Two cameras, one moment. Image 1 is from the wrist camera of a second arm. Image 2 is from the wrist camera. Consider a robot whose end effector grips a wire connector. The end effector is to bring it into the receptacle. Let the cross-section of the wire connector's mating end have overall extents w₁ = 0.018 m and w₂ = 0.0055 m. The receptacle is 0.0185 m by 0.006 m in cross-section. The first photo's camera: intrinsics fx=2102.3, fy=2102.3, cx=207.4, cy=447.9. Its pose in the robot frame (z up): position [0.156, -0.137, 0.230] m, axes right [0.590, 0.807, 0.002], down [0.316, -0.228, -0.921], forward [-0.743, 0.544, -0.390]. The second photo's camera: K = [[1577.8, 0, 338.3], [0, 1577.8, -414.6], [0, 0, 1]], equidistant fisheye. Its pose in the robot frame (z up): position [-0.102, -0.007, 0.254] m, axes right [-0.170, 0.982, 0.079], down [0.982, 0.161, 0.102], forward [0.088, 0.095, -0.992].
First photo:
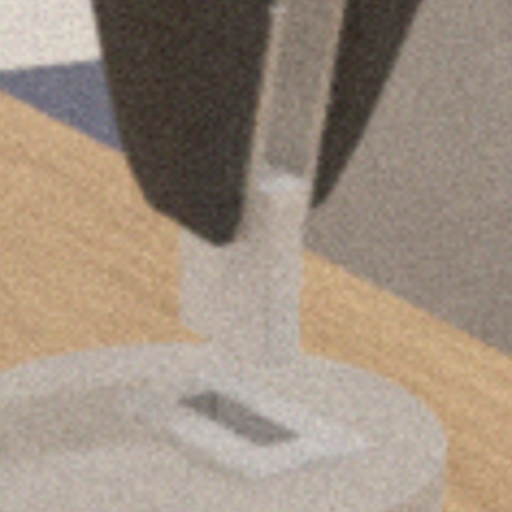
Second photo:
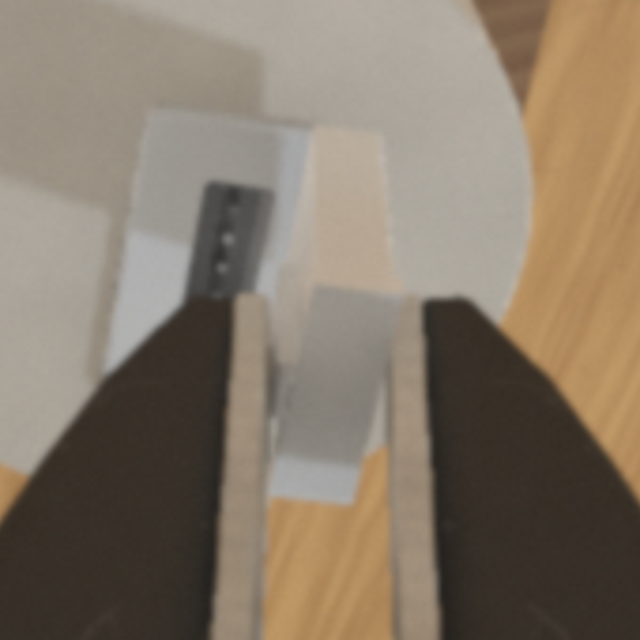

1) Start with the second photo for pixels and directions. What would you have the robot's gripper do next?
Swing the wire connector's back end 4° right and 4° to the near side, pivoting on its leading end. Move the wire connector 9.2 mm left and 7.8 mm to the far side. Then slide it straight in.
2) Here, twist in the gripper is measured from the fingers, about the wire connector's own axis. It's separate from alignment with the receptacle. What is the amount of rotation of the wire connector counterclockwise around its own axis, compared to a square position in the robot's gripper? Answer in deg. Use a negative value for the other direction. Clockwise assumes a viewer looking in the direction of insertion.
-10
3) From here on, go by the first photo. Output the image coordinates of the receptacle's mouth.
(238, 418)
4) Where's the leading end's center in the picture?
(237, 343)
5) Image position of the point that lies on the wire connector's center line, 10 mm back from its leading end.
(239, 269)
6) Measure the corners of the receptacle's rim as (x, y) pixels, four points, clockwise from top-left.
(174, 400), (214, 390), (304, 437), (263, 448)
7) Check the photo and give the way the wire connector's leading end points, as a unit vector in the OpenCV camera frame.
[-0.01, 0.88, 0.47]
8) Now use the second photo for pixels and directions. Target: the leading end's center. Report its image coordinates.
(328, 220)
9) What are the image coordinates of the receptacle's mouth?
(222, 276)
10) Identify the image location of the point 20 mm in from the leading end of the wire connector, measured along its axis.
(332, 370)
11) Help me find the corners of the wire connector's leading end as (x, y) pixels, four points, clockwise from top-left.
(313, 122), (382, 131), (343, 311), (277, 303)
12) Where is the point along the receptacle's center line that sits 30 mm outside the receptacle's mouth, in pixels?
(228, 490)
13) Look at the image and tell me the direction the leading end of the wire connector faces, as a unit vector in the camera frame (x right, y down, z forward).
[-0.02, -0.17, 0.99]
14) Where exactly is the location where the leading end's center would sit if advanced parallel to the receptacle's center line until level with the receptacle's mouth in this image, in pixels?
(324, 190)
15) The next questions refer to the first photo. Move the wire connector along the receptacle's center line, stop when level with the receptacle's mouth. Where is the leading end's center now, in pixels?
(237, 382)
